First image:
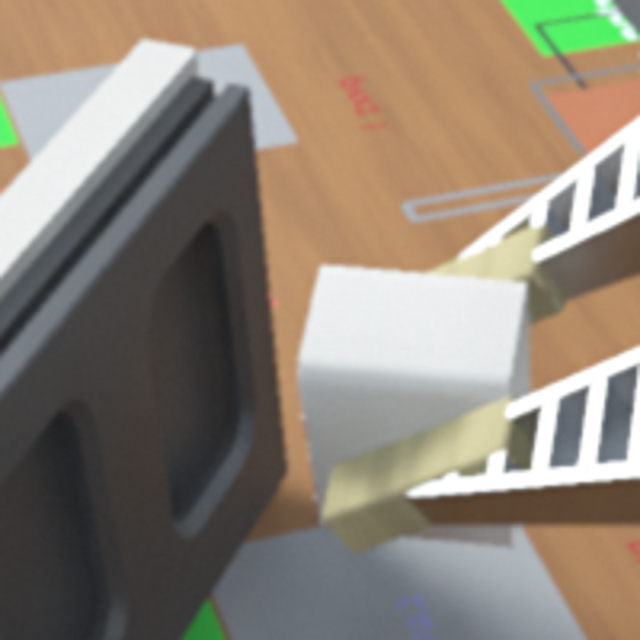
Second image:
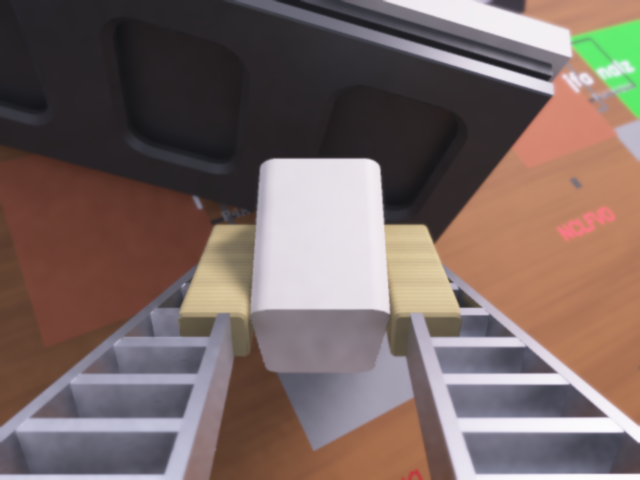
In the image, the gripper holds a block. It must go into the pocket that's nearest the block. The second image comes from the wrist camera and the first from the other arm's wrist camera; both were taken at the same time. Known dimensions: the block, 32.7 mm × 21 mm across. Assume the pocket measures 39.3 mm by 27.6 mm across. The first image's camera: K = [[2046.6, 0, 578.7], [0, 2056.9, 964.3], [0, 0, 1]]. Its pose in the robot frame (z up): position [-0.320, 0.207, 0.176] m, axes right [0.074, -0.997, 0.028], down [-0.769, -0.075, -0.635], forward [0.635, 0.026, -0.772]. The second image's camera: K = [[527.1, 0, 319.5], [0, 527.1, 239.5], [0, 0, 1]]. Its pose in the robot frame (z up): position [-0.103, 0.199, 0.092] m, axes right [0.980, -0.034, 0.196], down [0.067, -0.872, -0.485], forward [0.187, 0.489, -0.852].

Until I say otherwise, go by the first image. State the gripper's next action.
Swing the block's back end 6.5° toward the bottom of the picture and 8.3° toward the viewer, pivoting on its leading end. Turn it 11.3° clockwise, as seen from its back end. Move the block 14.5 mm away from the viewer. Then slide it straight in.
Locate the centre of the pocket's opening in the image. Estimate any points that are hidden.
(205, 378)
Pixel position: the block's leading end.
(323, 402)
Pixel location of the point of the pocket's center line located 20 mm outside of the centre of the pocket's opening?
(332, 404)
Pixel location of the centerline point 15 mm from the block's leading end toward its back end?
(430, 411)
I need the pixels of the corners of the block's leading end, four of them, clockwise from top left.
(323, 255), (346, 428), (322, 539), (295, 372)
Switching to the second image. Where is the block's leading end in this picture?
(319, 210)
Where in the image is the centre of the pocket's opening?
(377, 162)
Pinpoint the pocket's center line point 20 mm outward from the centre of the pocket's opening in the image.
(365, 233)
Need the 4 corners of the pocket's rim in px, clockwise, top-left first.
(339, 85), (468, 122), (404, 220), (306, 194)
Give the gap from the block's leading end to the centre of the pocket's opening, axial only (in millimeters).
23.6 mm
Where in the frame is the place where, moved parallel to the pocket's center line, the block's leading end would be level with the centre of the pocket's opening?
(339, 124)
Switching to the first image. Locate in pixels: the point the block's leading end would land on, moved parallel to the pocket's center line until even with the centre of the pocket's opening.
(165, 369)
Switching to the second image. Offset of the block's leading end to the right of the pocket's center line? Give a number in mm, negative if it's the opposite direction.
-10.1
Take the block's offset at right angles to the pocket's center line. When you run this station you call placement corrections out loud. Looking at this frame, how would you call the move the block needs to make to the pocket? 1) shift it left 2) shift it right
2
